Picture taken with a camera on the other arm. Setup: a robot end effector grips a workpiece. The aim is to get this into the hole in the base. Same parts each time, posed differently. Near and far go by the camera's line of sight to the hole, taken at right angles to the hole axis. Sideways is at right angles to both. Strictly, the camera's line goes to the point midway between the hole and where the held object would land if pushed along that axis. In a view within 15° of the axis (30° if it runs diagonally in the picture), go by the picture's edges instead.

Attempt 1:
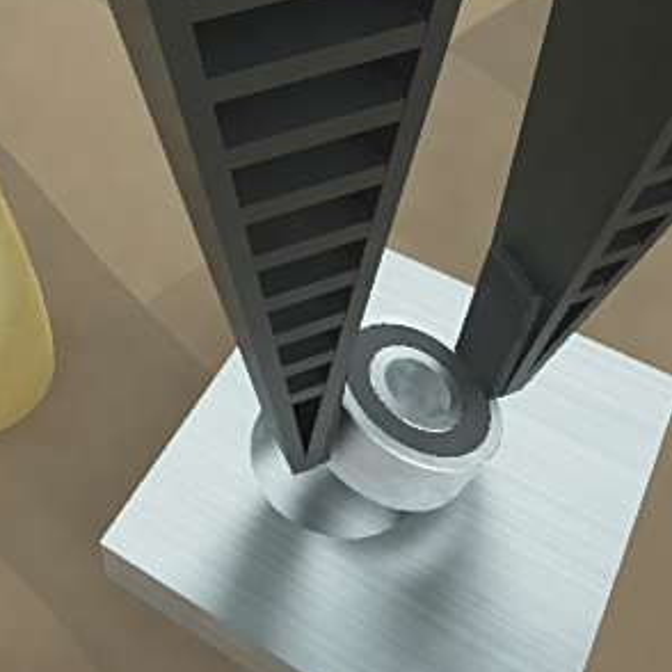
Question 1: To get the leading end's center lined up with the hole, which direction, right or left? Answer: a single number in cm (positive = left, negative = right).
0.65
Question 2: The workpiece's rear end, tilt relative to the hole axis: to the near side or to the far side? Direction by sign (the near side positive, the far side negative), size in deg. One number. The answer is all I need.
-13
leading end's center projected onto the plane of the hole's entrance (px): [378, 450]
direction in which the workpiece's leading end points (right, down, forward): [-0.32, 0.71, 0.63]
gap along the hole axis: 0.82 cm

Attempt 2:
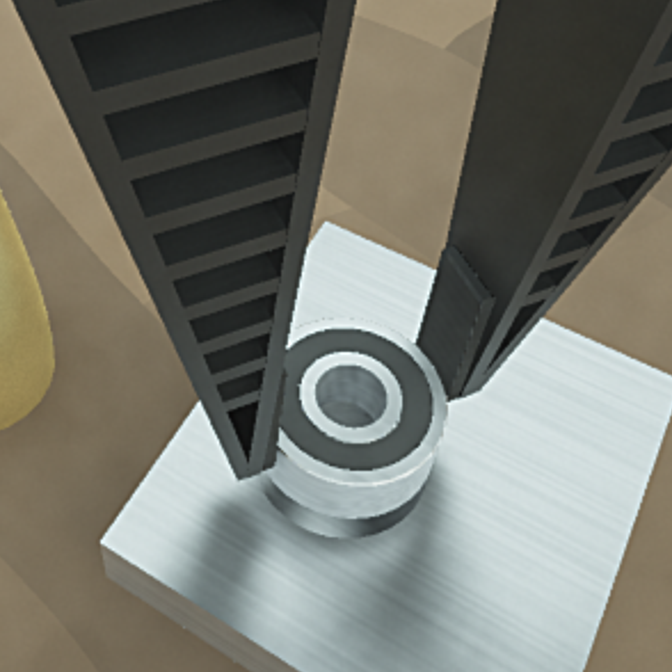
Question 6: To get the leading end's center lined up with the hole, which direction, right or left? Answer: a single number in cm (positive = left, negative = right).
0.00
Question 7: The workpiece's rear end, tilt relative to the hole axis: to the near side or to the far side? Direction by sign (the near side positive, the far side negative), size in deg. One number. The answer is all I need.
0
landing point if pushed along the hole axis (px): [338, 451]
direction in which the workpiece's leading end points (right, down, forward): [0.02, 0.67, 0.74]
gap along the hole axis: 0.73 cm

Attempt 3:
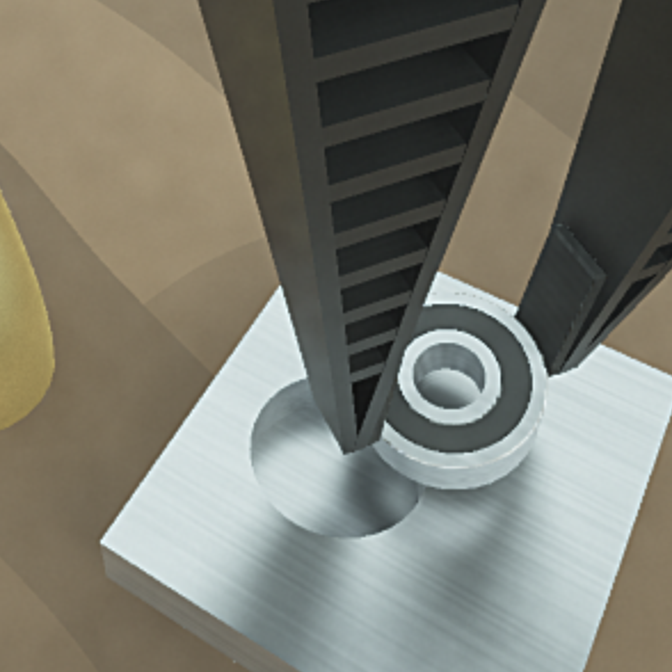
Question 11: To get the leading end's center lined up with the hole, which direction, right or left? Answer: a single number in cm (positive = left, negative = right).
1.52
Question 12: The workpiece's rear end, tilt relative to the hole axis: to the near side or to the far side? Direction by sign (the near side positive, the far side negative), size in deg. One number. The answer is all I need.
13
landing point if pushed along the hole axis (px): [440, 419]
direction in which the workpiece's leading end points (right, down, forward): [0.20, 0.53, 0.82]
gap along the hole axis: 0.67 cm

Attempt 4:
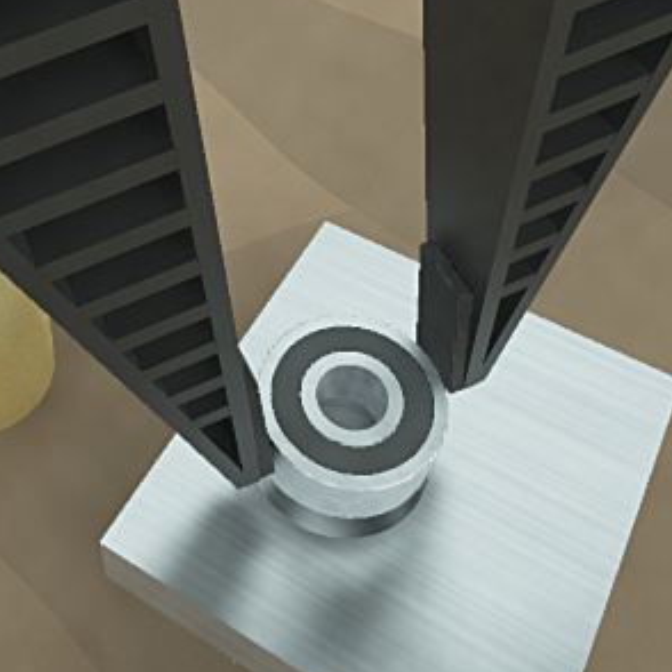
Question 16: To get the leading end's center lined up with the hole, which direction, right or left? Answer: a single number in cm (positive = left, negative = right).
-0.02
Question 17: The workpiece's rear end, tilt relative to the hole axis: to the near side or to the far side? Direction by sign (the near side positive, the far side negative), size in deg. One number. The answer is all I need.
3
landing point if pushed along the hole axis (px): [337, 450]
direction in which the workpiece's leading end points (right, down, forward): [0.00, 0.62, 0.78]
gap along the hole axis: 0.81 cm

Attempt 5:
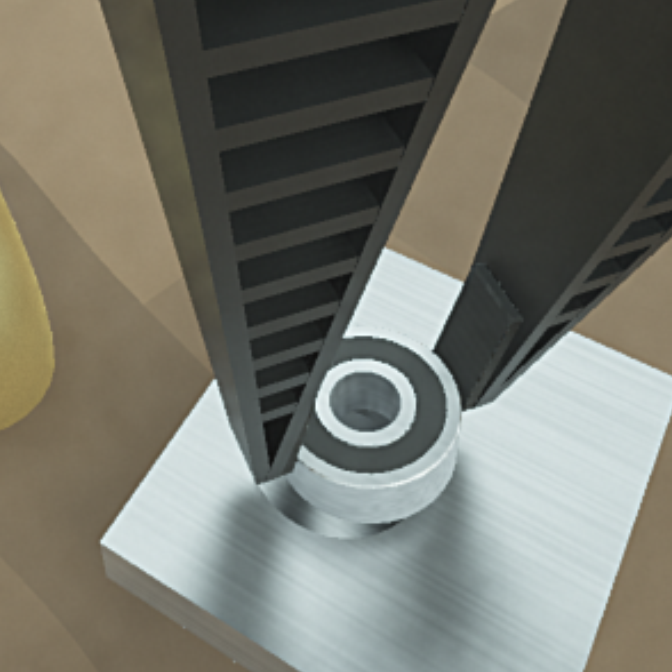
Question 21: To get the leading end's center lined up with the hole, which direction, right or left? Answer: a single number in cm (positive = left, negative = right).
0.38
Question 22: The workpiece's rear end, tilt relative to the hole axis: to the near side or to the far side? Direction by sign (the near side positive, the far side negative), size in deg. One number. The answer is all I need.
-1
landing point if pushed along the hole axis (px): [361, 450]
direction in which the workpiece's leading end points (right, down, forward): [0.13, 0.70, 0.70]
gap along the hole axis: 0.44 cm

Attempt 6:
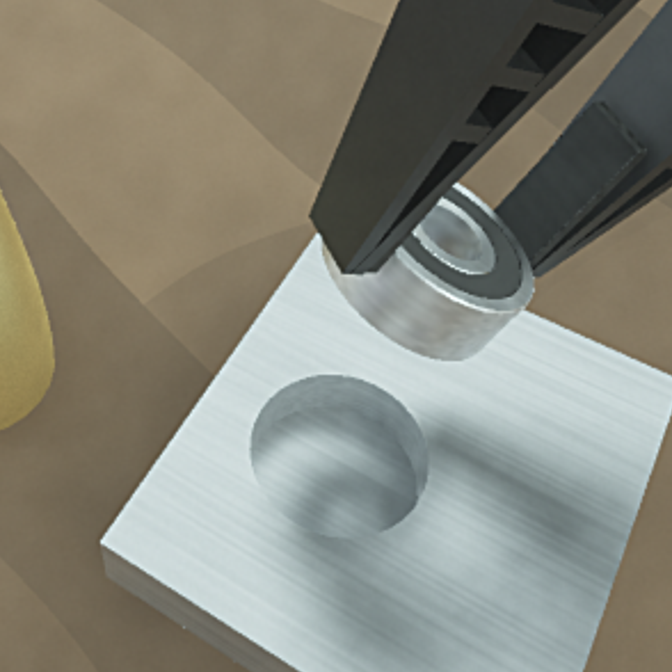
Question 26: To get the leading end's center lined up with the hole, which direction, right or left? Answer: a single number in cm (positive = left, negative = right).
0.40
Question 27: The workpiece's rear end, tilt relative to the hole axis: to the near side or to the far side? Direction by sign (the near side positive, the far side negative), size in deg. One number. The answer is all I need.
-16
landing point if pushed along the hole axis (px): [376, 391]
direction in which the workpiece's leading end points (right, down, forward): [-0.44, 0.69, 0.58]
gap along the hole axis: 3.37 cm

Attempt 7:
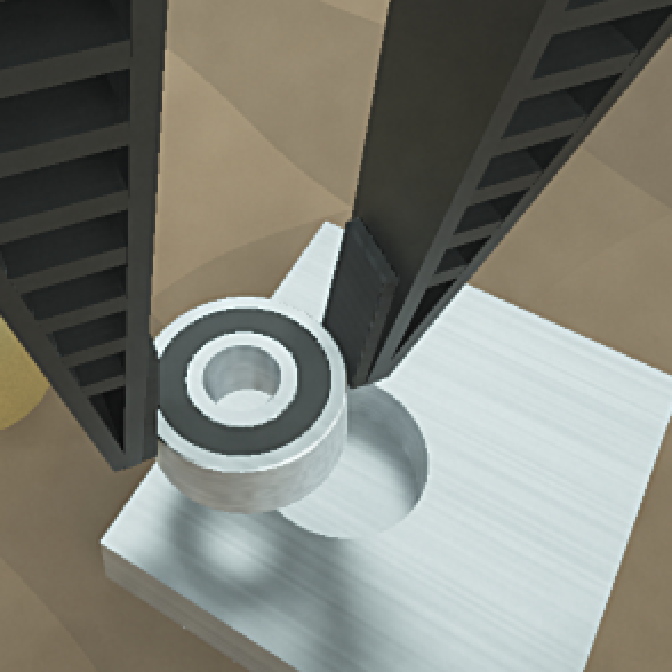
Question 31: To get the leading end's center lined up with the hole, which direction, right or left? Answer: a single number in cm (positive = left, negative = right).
-1.56
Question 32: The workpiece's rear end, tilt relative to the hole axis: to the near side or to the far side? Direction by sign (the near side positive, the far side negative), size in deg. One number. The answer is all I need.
-3
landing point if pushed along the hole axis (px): [242, 484]
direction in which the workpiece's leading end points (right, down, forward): [0.11, 0.71, 0.69]
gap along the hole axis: 2.18 cm

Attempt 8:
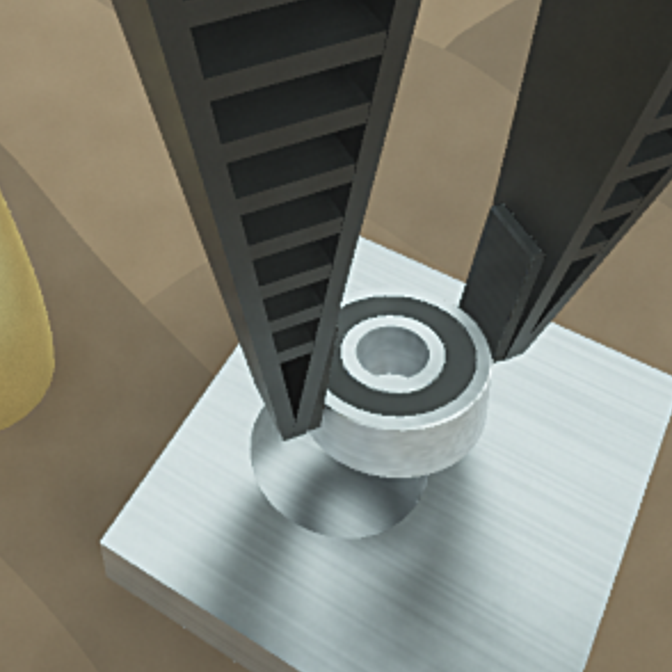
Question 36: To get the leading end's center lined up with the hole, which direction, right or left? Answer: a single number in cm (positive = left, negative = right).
0.65
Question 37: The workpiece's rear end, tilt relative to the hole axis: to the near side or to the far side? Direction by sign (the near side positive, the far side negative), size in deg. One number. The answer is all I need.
-8
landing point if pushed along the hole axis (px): [381, 436]
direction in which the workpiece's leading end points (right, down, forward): [0.12, 0.79, 0.60]
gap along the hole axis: 1.24 cm
